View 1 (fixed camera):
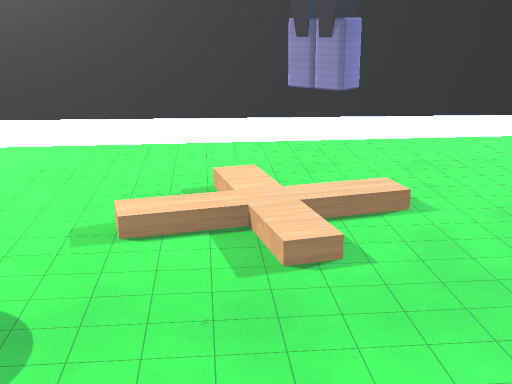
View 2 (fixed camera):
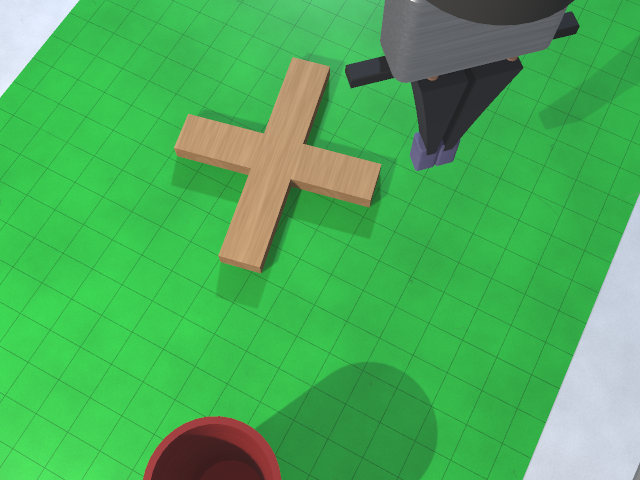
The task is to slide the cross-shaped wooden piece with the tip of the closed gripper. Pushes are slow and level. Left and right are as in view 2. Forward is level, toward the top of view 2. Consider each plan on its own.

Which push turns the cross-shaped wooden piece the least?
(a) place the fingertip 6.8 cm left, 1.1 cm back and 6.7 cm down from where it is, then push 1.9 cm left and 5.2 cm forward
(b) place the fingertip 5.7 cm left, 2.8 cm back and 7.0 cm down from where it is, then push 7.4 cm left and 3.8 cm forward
(a)

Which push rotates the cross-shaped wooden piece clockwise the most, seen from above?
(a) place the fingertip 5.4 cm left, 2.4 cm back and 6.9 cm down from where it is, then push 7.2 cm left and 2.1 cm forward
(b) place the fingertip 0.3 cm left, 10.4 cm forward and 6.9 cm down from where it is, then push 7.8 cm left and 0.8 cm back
(a)

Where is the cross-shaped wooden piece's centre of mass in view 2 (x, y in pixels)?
[277, 160]

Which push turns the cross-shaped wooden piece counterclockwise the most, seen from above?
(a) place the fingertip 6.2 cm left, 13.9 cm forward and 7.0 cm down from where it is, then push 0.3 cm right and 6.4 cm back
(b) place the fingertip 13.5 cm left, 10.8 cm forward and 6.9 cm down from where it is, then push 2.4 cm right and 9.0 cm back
(b)

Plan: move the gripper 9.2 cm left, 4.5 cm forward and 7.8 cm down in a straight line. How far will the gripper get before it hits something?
About 10.5 cm

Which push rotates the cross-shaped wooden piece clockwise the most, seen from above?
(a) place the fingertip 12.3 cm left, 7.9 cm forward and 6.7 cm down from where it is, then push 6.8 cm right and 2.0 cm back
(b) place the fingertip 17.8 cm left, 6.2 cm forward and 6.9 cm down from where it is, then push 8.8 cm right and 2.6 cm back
(a)

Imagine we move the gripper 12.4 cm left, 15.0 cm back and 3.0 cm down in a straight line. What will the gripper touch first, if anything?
The cup

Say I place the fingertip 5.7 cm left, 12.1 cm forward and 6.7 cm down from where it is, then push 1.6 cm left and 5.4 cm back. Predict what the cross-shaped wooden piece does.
It slides along with almost no turn.

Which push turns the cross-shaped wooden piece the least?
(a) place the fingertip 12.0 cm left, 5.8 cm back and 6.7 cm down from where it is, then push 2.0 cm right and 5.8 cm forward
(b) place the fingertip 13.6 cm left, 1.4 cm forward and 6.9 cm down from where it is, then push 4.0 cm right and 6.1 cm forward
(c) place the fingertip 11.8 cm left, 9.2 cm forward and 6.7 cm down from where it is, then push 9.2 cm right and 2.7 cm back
(a)

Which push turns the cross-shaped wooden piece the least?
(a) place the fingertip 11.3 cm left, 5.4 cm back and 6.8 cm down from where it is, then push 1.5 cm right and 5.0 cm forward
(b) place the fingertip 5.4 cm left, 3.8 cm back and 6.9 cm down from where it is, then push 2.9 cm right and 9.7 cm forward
(a)

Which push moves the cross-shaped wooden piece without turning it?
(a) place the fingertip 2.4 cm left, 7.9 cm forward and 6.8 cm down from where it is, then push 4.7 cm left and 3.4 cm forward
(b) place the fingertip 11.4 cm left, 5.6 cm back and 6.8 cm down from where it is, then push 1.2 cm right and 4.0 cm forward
(b)
